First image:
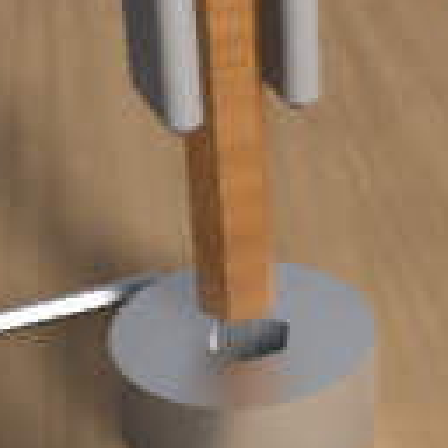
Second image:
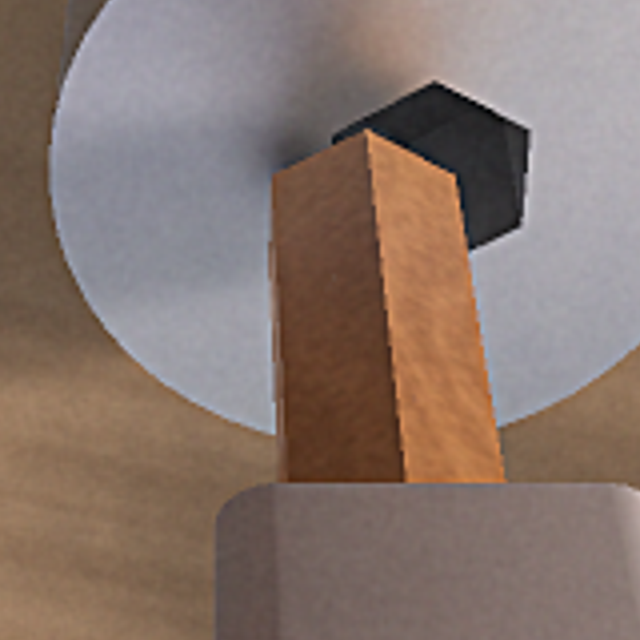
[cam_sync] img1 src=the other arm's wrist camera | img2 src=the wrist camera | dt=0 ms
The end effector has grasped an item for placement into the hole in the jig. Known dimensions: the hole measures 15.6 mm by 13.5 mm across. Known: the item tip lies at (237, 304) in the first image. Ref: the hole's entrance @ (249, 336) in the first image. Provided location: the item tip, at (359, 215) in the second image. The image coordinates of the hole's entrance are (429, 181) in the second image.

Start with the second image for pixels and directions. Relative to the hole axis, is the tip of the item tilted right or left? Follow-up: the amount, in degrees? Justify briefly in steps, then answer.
Tip at (359, 215)
20 mm back along its center line: (378, 400)
If it were straight, that would be at (373, 398)
The difference has a component of 5.1 px right
At about 16.25 px/mm, that's 5.1 / 16.25 = 0.3 mm
Its back end leans asin(0.3 / 20) = 1° that way, so its tip points left
Answer: left, 1°
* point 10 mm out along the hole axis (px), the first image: (246, 288)
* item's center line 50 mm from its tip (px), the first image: (219, 42)
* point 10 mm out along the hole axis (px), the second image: (439, 264)
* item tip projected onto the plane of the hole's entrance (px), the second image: (357, 183)
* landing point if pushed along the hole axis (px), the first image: (238, 322)
